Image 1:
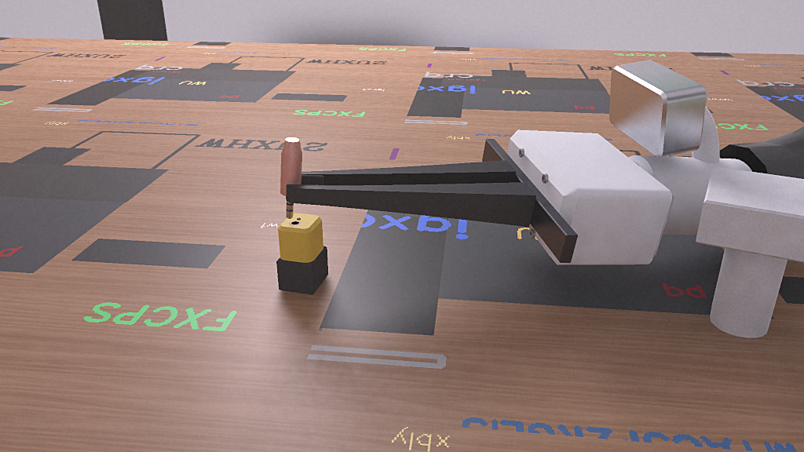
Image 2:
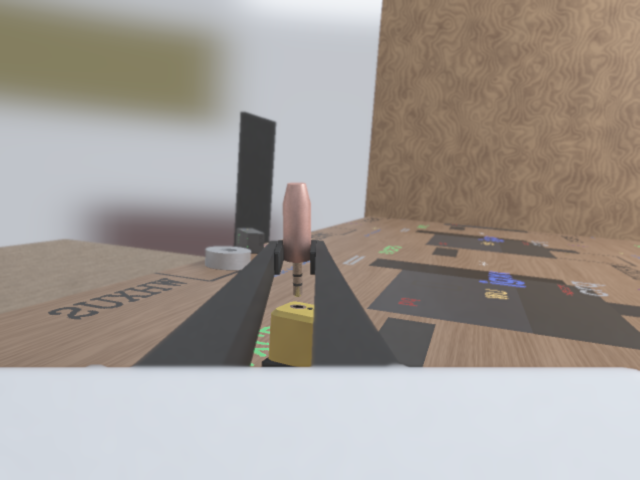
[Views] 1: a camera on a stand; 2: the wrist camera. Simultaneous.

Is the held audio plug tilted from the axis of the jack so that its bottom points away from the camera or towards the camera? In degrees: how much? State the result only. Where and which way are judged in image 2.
Away, 5°
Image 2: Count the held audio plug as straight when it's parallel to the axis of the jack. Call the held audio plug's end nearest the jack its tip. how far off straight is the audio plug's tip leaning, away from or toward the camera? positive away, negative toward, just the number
+5°
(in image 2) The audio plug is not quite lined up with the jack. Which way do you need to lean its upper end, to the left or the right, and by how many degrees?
To the right, 4°
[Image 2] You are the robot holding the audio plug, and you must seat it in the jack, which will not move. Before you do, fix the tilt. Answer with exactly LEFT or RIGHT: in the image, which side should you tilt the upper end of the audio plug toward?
RIGHT
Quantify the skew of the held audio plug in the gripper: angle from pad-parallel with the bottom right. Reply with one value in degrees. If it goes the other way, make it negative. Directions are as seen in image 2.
0
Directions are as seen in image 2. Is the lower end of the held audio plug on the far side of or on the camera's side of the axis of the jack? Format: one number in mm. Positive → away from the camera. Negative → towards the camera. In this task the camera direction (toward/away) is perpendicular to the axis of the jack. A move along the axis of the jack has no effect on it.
2.7
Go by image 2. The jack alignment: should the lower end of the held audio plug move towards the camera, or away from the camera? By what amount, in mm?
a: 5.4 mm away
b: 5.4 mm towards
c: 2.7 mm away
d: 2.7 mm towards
d
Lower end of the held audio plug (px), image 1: (289, 217)
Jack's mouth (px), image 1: (295, 223)
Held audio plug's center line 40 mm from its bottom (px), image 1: (292, 142)
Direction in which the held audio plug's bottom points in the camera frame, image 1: [-0.11, 0.88, 0.46]
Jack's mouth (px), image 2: (298, 306)
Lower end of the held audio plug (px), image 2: (297, 295)
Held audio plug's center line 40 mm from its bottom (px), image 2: (296, 187)
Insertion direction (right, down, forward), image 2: [-0.07, 0.99, 0.13]
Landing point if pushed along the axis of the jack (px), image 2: (297, 304)
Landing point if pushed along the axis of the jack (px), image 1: (289, 223)
